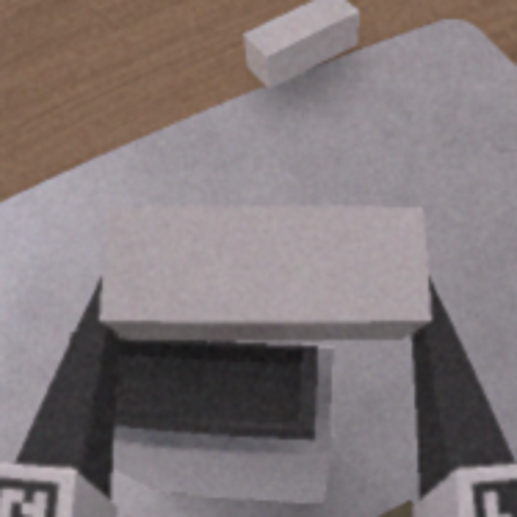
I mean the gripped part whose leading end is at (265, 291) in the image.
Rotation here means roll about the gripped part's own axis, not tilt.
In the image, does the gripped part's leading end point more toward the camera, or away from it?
away
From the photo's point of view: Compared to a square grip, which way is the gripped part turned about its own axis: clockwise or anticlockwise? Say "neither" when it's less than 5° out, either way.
neither
